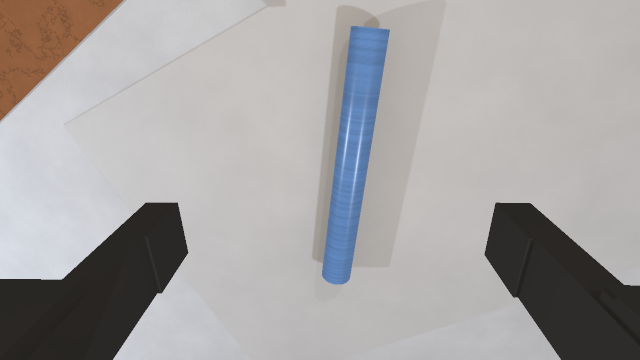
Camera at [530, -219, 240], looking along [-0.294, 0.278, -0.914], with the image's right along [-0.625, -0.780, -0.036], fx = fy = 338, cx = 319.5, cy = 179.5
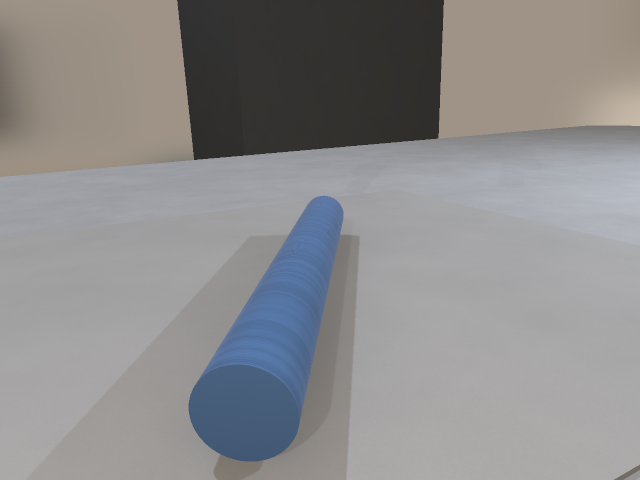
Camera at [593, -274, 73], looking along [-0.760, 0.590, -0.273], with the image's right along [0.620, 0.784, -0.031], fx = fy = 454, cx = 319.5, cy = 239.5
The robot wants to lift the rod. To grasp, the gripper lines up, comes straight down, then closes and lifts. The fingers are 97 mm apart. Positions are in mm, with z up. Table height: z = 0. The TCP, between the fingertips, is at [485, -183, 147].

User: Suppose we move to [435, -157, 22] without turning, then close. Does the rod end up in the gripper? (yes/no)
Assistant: no
